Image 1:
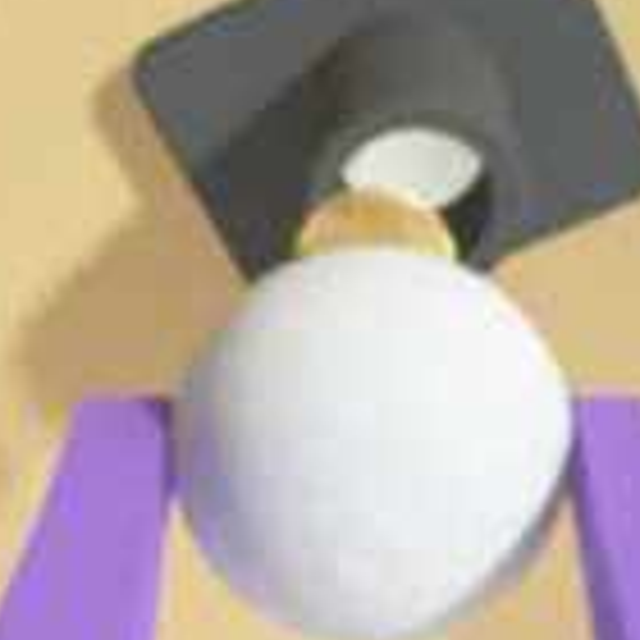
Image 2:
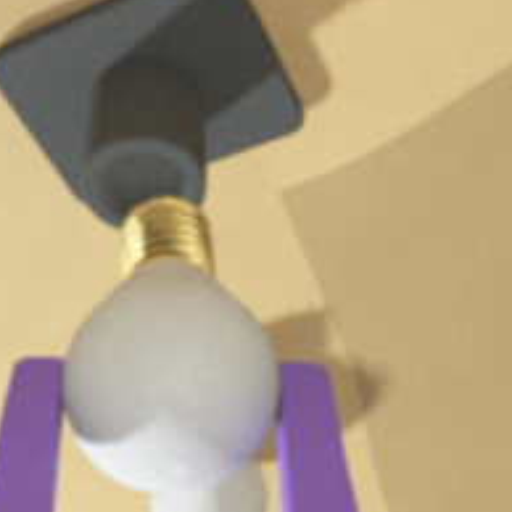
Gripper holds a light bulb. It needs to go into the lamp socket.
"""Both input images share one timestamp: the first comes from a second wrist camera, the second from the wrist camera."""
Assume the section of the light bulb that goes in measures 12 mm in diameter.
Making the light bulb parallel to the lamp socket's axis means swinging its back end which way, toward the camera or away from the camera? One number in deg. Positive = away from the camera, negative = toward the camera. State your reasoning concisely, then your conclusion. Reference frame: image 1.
Leading end at [373, 256]
30 mm back along its center line: [369, 476]
If it were straight, that would be at [384, 477]
The difference has a component of 1.5 px toward the camera
At about 13.97 px/mm, that's 1.5 / 13.97 = 0.1 mm
Its back end leans asin(0.1 / 30) = 0° that way
=> 0
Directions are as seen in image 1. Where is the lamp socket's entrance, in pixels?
[415, 204]
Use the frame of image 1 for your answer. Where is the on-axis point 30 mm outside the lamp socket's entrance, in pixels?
[435, 398]
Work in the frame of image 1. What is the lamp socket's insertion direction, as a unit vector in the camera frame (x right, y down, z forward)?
[0.00, -0.56, 0.83]
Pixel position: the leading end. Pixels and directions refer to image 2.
[167, 230]
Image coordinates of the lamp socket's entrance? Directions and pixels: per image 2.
[143, 188]
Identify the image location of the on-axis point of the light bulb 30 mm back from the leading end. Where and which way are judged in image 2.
[171, 407]
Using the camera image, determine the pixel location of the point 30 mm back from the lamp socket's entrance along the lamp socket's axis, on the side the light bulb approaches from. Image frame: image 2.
[135, 348]
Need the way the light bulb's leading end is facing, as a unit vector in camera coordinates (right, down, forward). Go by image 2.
[0.03, -0.77, 0.64]
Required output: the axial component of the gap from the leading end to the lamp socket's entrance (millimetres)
9.0 mm
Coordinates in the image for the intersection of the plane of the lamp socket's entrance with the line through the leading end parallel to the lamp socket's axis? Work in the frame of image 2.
[168, 187]
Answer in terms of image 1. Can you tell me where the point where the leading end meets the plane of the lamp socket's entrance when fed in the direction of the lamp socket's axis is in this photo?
[371, 206]
